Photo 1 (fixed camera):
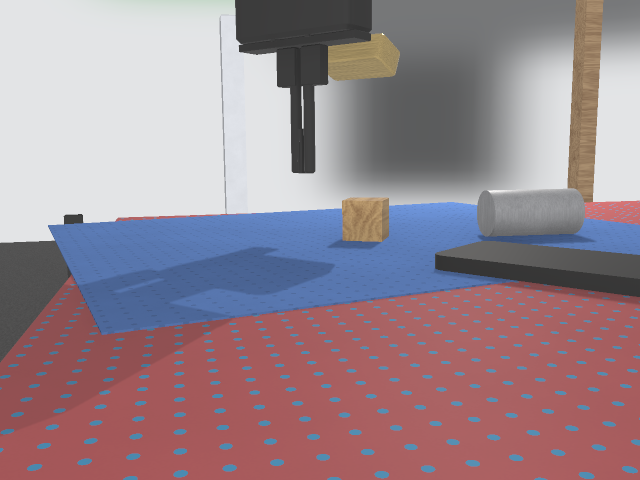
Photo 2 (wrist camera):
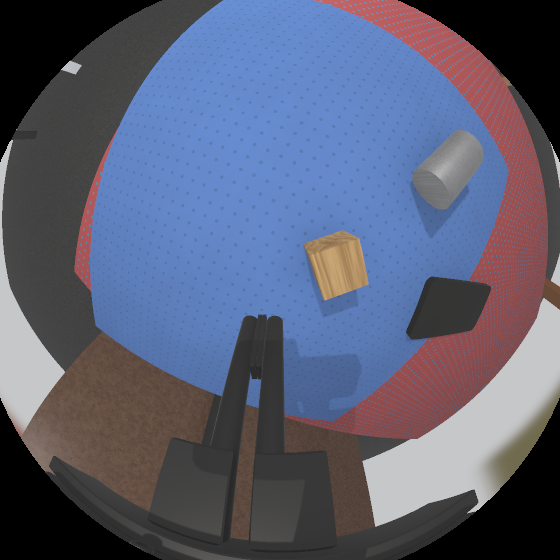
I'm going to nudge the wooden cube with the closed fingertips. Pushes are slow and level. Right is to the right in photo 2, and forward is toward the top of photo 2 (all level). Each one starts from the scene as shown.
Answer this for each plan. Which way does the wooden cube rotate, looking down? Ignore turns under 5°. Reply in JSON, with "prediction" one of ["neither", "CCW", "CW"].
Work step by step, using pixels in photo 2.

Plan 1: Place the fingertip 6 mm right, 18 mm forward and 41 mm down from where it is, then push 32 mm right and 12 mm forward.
Center of mass: [334, 262]
Path: [274, 265] to [320, 249]
Looking along the push, its line passes 11 mm left of the center of mass.
Pushing on the left turns it clockwise.
Answer: {"prediction": "CW"}

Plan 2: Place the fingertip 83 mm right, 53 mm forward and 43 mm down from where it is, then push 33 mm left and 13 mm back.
Center of mass: [334, 262]
Path: [380, 221] to [337, 236]
Looking along the push, its line passes 16 mm right of the center of mass.
Pushing on the right turns it counterclockwise.
Answer: {"prediction": "CCW"}

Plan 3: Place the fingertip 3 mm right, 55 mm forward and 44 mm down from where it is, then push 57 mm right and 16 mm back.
Center of mass: [334, 262]
Path: [270, 211] to [350, 236]
Looking along the push, its line passes 20 mm left of the center of mass.
Pushing on the left turns it clockwise.
Answer: {"prediction": "CW"}
